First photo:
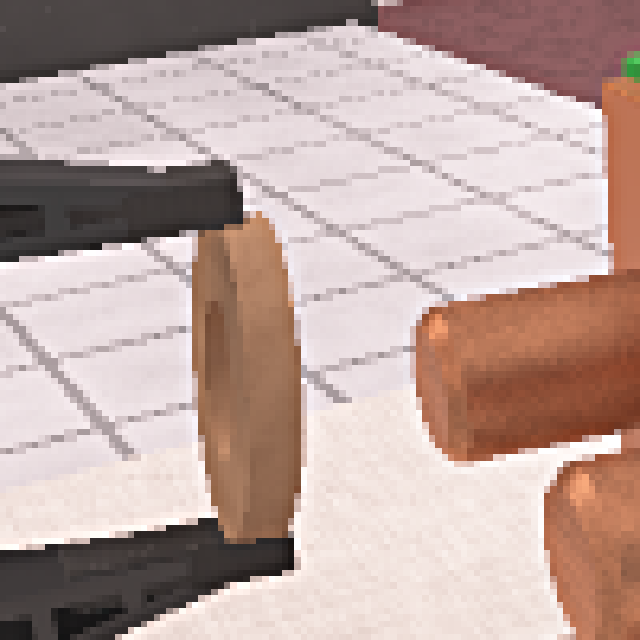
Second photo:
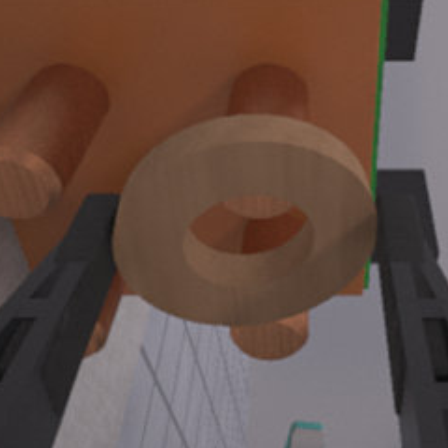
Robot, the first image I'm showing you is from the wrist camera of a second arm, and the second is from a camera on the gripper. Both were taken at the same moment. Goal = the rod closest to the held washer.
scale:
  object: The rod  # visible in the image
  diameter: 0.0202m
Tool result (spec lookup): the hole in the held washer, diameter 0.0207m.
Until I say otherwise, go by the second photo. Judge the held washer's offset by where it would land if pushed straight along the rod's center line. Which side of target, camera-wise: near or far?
Near.
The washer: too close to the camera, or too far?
Too close
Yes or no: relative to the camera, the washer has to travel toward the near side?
No
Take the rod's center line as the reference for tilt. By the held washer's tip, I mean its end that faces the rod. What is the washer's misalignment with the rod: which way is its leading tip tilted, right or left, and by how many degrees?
Left, 8 degrees
